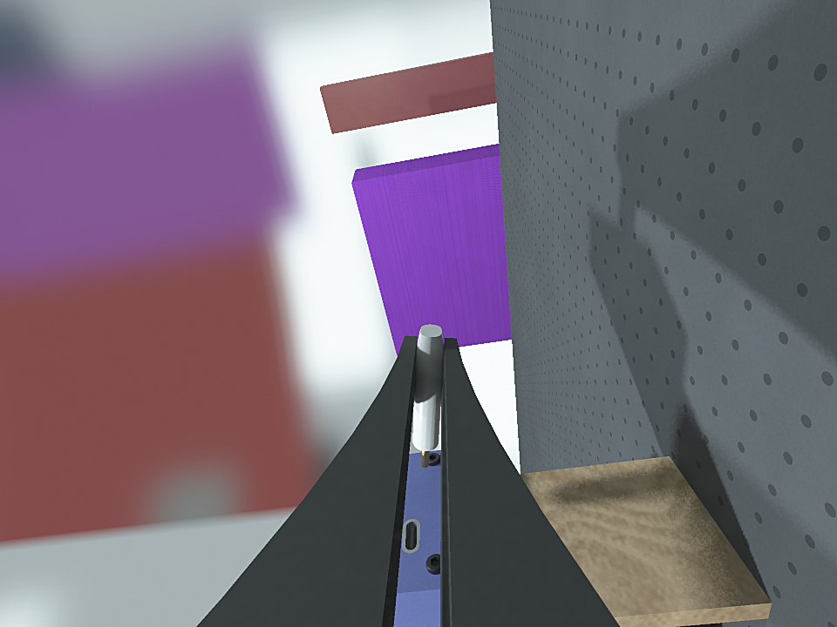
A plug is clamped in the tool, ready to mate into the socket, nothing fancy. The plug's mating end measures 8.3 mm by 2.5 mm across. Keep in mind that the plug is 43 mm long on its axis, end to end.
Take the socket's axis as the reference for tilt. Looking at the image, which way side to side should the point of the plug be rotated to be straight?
Right

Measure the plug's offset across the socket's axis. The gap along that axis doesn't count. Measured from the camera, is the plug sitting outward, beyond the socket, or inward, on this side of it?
Outward

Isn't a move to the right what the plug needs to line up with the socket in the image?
No

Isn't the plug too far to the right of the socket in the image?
Yes
